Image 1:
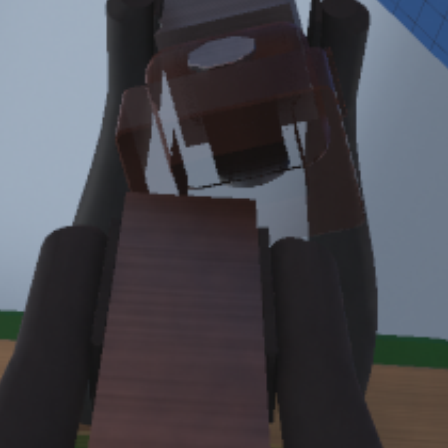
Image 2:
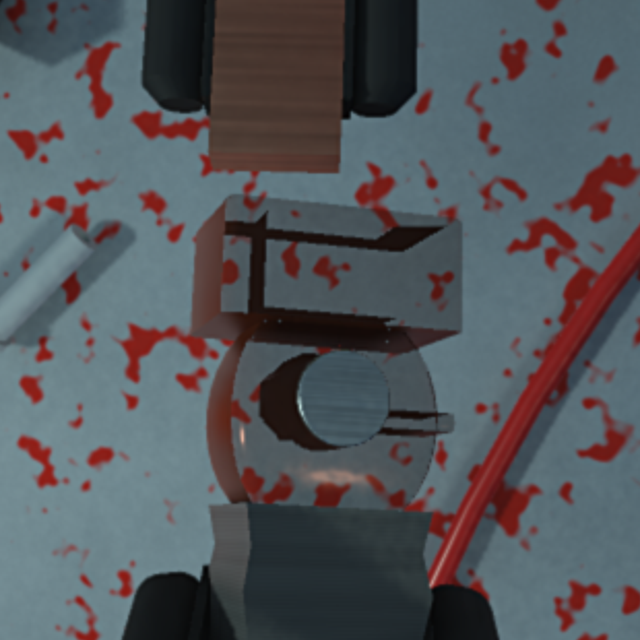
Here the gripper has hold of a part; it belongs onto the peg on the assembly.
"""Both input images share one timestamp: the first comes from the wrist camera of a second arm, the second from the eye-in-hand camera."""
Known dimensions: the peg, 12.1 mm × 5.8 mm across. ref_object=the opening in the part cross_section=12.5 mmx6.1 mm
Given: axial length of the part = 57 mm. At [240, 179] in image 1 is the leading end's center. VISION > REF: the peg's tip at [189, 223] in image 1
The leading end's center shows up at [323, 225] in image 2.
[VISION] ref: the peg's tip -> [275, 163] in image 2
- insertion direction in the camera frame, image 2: [0.04, -0.97, 0.25]
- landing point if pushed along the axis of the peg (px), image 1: [241, 206]
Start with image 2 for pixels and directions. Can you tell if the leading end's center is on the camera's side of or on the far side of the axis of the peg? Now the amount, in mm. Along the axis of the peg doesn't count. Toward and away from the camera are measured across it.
far side, 1.9 mm
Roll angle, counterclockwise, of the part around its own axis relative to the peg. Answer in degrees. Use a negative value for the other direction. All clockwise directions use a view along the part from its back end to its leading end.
-17
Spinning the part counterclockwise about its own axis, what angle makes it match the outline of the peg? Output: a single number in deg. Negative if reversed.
17
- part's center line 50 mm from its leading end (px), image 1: [234, 7]
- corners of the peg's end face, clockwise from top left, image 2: [207, 151], [340, 155], [339, 173], [212, 170]
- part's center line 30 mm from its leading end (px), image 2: [314, 556]
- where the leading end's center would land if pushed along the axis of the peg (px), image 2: [325, 170]
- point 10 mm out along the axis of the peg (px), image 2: [270, 267]
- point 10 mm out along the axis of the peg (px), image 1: [191, 173]
